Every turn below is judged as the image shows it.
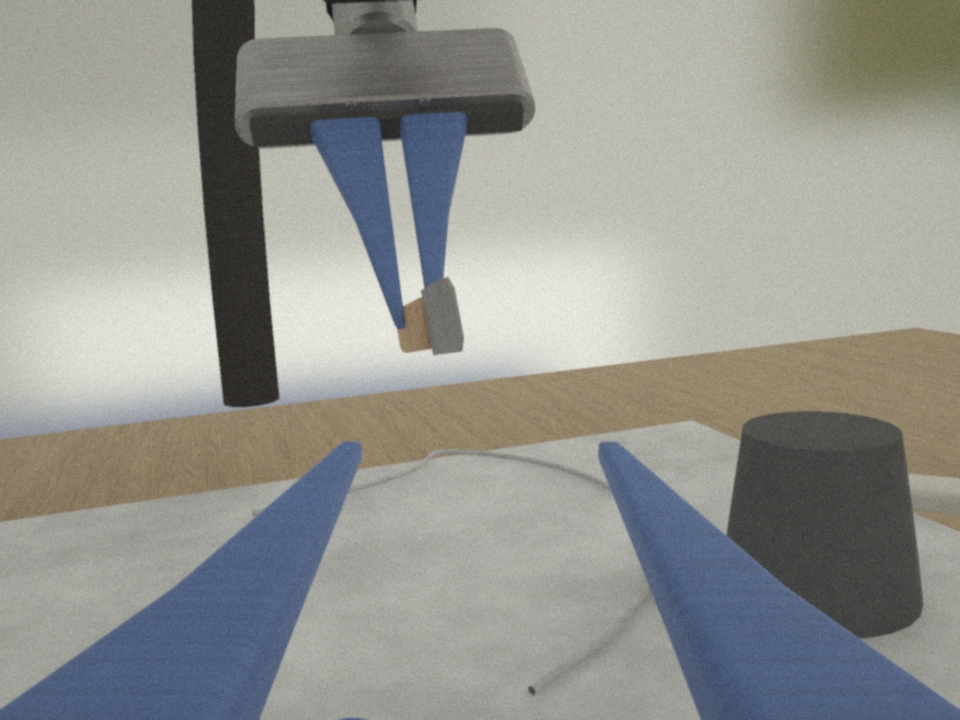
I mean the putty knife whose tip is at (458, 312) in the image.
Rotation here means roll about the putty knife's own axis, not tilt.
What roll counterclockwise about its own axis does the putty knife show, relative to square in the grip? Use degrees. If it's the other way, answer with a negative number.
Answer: 6
